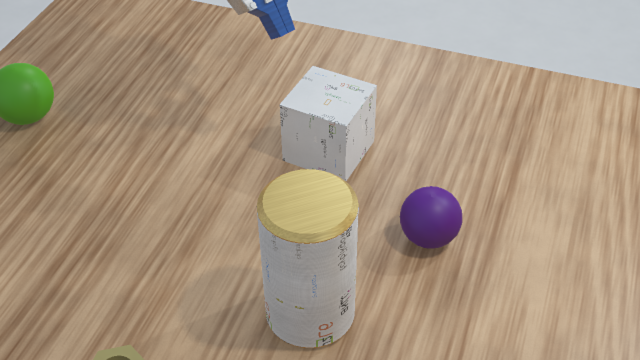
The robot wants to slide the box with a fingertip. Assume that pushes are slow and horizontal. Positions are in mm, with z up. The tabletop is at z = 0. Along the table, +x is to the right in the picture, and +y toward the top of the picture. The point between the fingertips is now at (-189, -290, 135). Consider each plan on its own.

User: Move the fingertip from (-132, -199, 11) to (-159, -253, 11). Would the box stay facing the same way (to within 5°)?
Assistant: No.

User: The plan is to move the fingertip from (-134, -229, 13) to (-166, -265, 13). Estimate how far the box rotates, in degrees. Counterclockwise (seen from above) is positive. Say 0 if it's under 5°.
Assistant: 48

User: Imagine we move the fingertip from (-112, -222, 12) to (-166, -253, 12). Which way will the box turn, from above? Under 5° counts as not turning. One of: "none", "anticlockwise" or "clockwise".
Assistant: anticlockwise

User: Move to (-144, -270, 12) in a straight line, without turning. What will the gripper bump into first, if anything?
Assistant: The box

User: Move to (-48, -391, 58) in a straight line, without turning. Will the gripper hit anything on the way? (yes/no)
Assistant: no

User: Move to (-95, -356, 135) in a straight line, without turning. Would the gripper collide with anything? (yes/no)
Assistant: no
